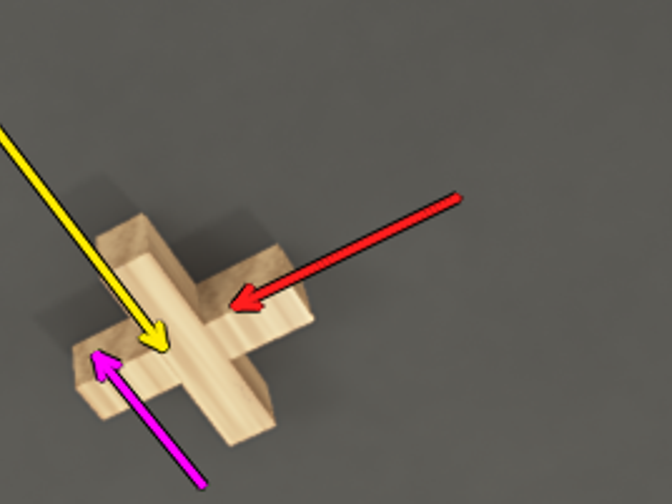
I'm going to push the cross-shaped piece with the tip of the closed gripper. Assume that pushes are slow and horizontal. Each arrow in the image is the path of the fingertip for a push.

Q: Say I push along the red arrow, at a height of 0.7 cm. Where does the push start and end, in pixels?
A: From (457, 197) to (236, 305)

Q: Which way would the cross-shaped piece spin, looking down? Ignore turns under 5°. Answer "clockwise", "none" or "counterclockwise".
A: none
